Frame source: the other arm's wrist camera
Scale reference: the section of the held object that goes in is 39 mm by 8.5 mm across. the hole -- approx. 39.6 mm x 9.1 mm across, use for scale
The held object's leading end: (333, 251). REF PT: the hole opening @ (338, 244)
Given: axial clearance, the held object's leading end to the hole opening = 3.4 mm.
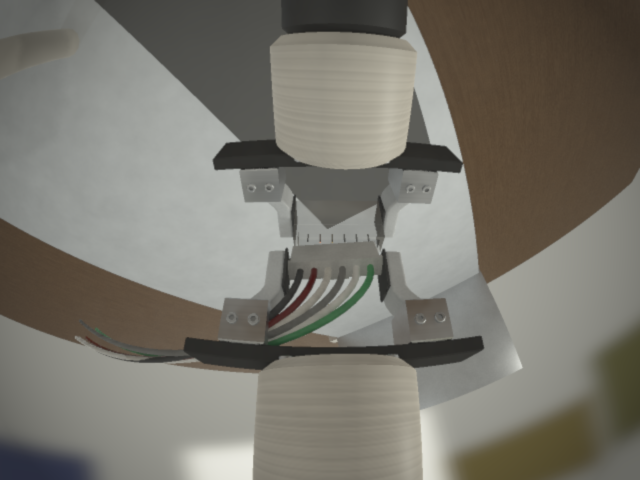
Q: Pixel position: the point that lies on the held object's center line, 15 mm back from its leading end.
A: (335, 268)
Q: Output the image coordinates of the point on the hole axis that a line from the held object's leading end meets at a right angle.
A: (339, 250)
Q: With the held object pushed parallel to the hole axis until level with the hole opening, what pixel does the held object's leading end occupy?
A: (333, 245)
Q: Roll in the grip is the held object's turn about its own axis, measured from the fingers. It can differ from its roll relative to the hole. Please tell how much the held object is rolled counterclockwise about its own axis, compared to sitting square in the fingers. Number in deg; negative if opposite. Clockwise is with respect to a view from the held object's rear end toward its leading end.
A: 4.5
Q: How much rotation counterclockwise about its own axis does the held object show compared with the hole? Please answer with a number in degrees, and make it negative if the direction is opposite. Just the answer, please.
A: 4.2
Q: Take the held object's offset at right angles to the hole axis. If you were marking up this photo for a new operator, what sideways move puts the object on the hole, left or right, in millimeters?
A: Right, 2 mm
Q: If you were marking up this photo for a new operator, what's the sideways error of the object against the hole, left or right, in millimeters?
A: Left, 2 mm
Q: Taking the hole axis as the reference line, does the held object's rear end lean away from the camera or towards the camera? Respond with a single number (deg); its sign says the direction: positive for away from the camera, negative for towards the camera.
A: -26.9
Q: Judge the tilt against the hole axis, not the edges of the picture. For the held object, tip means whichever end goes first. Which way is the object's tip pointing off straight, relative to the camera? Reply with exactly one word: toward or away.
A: away
